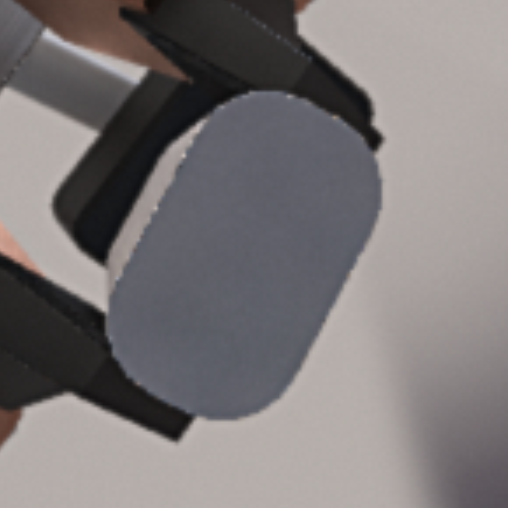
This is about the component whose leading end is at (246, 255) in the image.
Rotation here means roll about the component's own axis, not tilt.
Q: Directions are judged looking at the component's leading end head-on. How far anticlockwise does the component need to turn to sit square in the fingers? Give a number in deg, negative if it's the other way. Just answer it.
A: -6
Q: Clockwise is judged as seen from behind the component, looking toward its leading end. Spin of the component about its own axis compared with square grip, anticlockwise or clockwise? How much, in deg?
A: 6° clockwise
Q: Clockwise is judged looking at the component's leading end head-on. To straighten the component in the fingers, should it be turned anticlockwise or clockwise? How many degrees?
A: 6° clockwise
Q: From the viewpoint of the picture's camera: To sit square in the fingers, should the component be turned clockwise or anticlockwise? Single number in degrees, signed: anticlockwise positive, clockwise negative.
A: -6
